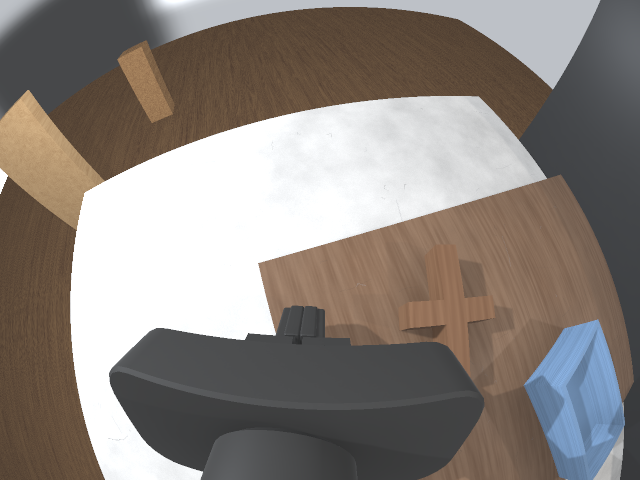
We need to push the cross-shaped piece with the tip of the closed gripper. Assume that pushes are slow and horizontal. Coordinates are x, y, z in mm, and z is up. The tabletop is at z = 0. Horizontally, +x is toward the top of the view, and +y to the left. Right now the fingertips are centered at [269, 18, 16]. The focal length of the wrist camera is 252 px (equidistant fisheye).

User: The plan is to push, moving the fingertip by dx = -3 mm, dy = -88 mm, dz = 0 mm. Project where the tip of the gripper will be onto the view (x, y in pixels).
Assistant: [439, 315]

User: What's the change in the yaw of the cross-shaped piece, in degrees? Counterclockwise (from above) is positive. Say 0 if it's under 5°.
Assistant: 0
